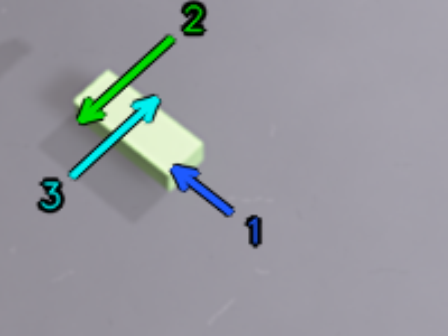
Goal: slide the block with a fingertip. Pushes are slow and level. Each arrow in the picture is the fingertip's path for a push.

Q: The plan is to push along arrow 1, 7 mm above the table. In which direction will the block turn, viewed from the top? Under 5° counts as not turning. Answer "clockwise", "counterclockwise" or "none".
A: none
